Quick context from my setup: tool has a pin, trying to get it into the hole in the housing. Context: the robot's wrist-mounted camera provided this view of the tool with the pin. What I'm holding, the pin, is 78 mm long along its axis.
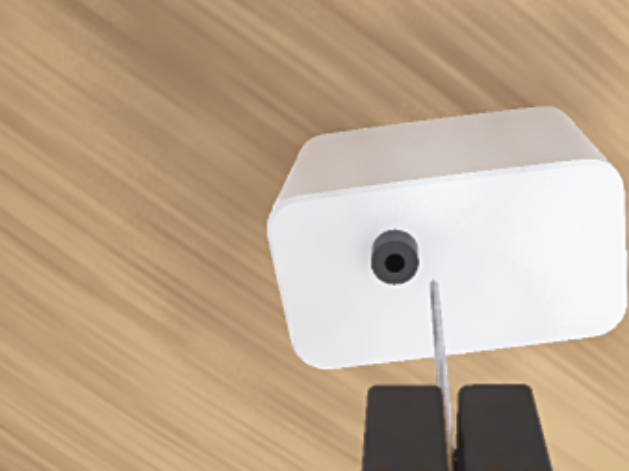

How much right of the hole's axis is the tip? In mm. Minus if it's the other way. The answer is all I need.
+8.1
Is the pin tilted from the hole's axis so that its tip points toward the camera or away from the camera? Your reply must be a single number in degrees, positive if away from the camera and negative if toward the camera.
+1
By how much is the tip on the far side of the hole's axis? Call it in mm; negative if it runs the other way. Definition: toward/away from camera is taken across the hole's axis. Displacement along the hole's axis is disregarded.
+3.0
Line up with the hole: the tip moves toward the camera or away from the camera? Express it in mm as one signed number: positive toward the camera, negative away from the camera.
+3.0
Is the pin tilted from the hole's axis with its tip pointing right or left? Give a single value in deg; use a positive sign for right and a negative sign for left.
0
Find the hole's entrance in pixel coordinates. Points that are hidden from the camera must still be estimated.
[394, 263]
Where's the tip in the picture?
[433, 279]
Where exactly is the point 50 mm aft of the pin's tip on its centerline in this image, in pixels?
[444, 410]
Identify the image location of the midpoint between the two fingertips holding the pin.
[448, 440]
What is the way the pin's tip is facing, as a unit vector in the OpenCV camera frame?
[0.00, -0.42, 0.91]
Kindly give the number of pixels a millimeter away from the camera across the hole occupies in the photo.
4.3
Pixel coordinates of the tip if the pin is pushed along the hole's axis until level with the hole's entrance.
[432, 275]
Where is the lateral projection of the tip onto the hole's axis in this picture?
[394, 267]
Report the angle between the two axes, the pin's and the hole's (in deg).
1 degree
